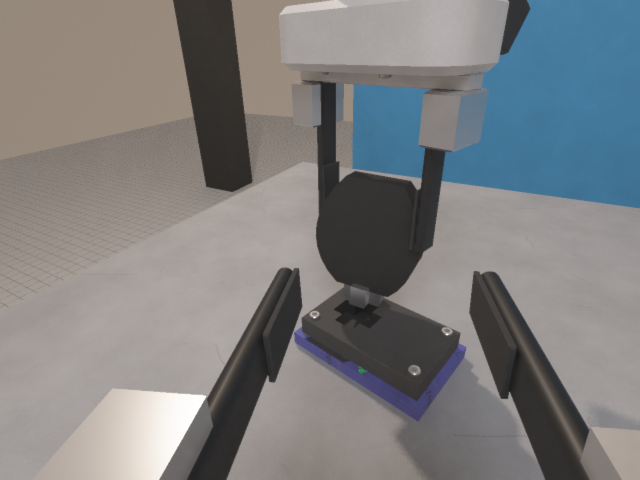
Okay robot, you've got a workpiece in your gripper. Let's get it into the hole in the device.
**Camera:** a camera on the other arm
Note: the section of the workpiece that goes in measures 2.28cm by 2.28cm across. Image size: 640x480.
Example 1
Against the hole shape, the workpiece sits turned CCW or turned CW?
CCW
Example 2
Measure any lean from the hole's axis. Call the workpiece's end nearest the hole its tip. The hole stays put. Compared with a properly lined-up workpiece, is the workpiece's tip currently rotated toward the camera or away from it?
The tip is rotated 3° toward the camera.
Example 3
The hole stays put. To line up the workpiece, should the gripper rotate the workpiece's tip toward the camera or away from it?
Rotate the tip 3° away from the camera.
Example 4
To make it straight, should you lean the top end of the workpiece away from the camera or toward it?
toward
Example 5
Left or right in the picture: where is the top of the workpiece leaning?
Right
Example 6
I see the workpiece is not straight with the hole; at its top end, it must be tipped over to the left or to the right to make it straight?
It must be tipped to the left.
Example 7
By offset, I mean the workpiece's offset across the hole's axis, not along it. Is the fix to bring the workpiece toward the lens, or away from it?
Toward the lens, 9.9 mm.
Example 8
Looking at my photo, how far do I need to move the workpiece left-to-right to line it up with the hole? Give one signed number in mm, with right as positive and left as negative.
-3.3 mm
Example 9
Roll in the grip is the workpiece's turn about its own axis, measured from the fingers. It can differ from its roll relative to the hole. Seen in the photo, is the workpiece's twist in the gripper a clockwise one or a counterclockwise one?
It's a counterclockwise twist.
